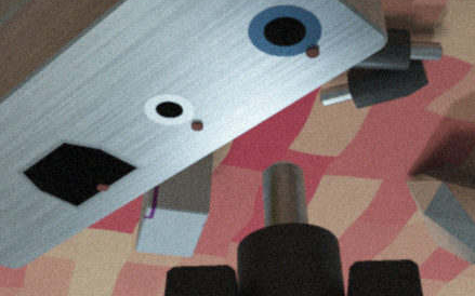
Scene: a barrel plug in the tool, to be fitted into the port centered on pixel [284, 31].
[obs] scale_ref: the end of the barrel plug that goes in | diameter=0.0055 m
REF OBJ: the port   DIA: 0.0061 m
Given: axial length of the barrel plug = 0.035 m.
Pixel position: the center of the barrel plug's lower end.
(282, 169)
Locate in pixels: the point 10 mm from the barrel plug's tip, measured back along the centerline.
(287, 241)
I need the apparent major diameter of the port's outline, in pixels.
43
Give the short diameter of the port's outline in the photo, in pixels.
30
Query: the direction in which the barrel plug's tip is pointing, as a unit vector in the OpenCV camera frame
[-0.06, -0.66, 0.75]
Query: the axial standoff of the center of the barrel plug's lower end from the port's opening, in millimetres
16
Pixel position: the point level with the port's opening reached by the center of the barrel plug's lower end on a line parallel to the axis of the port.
(280, 76)
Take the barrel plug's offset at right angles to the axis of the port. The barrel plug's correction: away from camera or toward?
Toward the camera.
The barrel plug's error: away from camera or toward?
Away from the camera.
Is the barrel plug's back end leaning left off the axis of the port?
no
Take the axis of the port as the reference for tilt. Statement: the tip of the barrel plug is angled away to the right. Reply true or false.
false
